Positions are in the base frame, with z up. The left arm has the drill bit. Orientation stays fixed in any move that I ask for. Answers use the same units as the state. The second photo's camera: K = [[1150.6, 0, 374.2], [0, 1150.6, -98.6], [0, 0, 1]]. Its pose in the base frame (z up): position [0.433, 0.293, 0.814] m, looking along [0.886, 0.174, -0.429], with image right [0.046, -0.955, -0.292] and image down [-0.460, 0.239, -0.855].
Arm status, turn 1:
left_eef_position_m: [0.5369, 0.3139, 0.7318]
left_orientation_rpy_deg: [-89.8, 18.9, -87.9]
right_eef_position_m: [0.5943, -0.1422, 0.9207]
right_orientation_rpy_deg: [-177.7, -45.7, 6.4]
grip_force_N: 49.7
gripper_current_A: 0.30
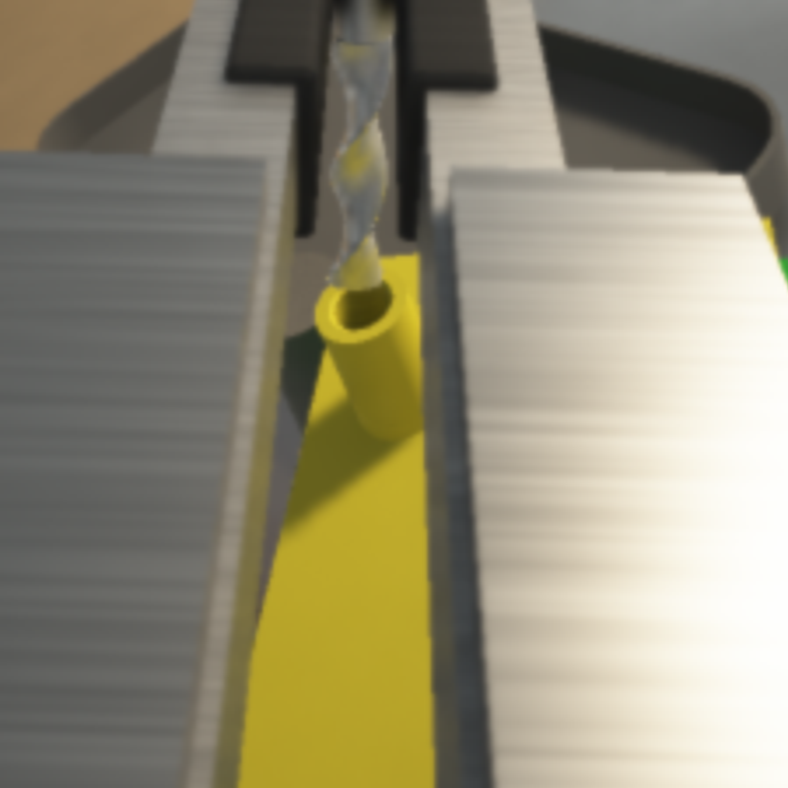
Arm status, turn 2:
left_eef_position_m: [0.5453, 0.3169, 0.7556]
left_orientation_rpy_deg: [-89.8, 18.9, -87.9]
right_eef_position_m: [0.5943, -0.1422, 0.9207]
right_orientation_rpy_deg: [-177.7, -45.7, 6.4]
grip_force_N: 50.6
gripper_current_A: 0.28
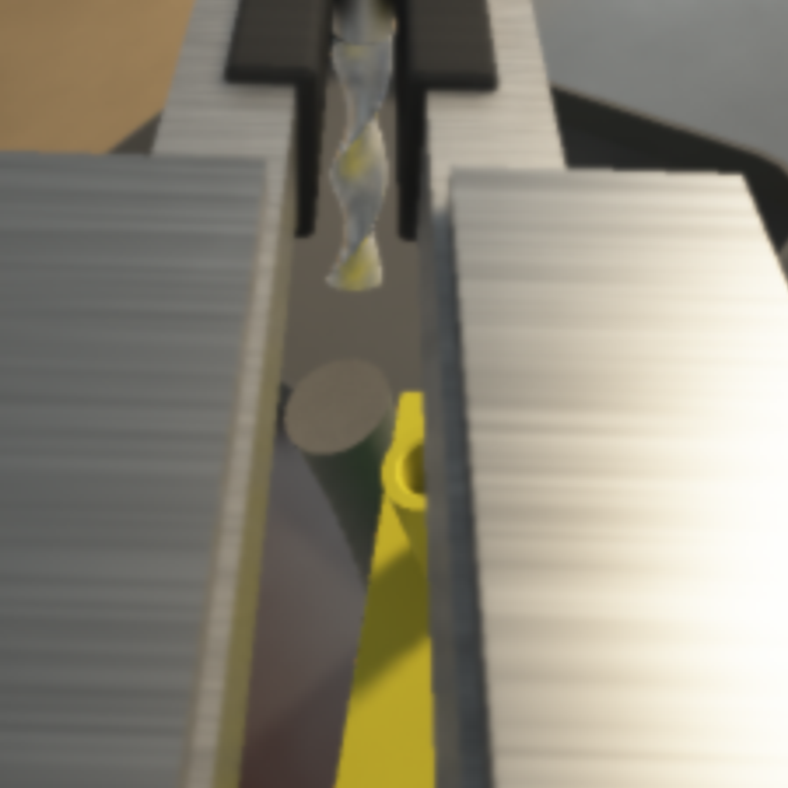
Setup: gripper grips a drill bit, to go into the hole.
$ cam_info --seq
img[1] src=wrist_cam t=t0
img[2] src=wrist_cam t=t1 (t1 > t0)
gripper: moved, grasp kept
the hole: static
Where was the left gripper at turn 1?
[0.5369, 0.3139, 0.7318]
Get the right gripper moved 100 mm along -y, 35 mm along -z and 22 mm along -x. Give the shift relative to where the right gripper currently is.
[-0.0220, -0.1000, -0.0350]
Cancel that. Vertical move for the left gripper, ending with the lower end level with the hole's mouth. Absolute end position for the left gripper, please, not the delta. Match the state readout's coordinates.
[0.5453, 0.3169, 0.7211]
